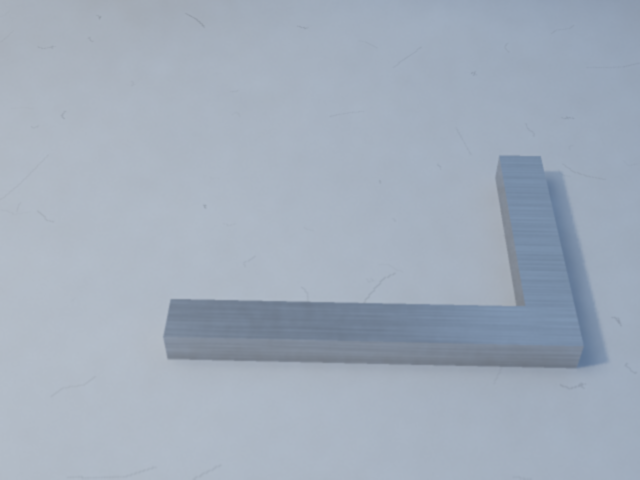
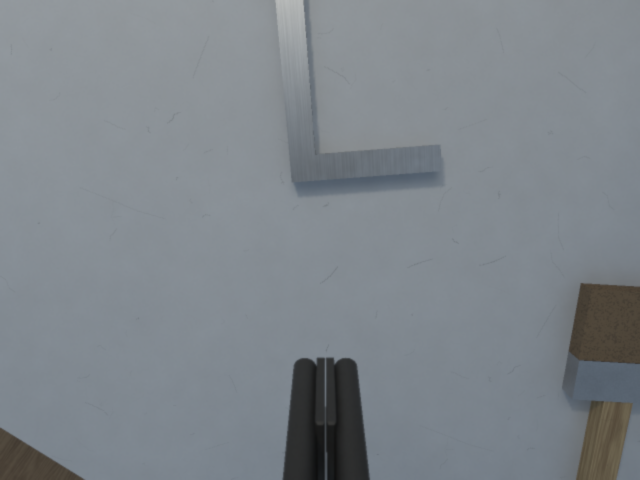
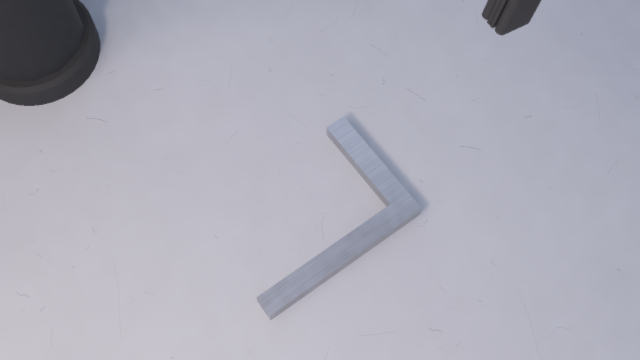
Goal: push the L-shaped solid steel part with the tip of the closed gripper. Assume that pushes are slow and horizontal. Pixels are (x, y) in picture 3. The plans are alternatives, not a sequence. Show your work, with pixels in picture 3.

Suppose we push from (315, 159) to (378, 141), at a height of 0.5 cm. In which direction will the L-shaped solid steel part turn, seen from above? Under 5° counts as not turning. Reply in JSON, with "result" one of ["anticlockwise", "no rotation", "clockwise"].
Center of mass: (350, 219)
Looking along the push, its line passes 4.9 cm left of the center of mass.
Pushing on the left turns it clockwise.
Answer: {"result": "clockwise"}

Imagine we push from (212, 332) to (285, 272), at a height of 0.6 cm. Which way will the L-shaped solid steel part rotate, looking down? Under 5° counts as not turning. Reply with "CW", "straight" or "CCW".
Center of mass: (350, 219)
The line of the push goes through the center of mass.
That leaves almost no lever to turn it.
Answer: straight

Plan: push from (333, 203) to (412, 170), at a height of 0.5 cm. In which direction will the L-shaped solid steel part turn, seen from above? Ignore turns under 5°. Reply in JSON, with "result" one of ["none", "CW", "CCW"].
Center of mass: (350, 219)
Looking along the push, its line passes 1.5 cm left of the center of mass.
Pushing on the left turns it clockwise.
Answer: {"result": "CW"}

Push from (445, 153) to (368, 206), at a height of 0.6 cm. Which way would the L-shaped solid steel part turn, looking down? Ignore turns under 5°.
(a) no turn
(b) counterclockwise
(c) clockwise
Center of mass: (350, 219)
The line of the push goes through the center of mass.
That leaves almost no lever to turn it.
Answer: a

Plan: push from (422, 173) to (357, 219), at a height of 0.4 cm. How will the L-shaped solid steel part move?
Center of mass: (350, 219)
Looking along the push, its line passes 0.2 cm left of the center of mass.
That leaves almost no lever to turn it.
Answer: It slides along with almost no turn.

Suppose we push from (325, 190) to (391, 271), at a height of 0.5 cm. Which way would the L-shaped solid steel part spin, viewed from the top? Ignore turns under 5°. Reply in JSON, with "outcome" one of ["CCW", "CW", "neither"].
Center of mass: (350, 219)
The line of the push goes through the center of mass.
That leaves almost no lever to turn it.
Answer: {"outcome": "neither"}
